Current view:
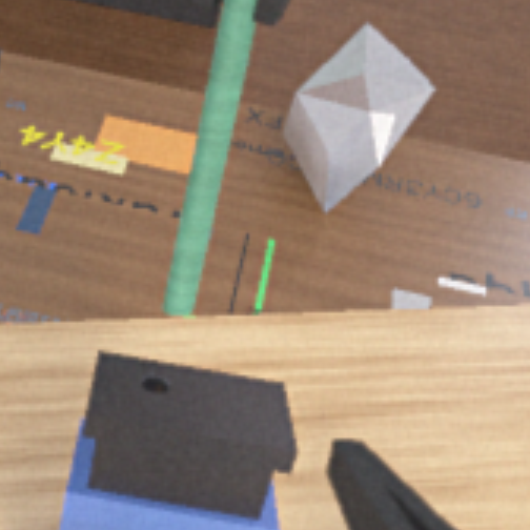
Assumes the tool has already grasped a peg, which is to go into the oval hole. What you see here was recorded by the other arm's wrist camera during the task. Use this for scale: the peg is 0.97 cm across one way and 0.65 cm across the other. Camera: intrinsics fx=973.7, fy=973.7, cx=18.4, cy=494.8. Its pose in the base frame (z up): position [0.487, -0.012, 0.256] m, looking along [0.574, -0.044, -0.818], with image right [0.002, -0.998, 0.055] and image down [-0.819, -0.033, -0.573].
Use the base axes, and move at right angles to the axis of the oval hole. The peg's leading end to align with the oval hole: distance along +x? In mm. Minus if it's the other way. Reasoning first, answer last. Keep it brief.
Move right ≈ -1.2 mm, along [-0.24, -0.97, 0.02]
Move farther from the camera ≈ 15.4 mm, along [0.89, -0.23, -0.39]
x: -1.2 × -0.24 + 15.4 × 0.89 = 14.0 mm
Answer: 14.0

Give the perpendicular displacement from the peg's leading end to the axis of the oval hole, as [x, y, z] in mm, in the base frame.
[14.0, -2.3, -6.0]

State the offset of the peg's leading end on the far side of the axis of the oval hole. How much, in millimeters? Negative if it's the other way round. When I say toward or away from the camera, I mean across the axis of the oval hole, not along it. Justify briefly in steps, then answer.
Tip at (177, 308), oval hole at (155, 383)
Gap along the axis ≈ 25.9 mm
Pushed straight in, it lands at (155, 410)
Its miss has a component of 26.6 px closer to the camera
Scale that way ≈ 1.73 px/mm
Offset = 26.6 / 1.73 = 15.4 mm
Answer: -15.4

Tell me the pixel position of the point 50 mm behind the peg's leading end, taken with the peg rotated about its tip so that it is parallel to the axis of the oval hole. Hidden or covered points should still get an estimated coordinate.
(230, 70)
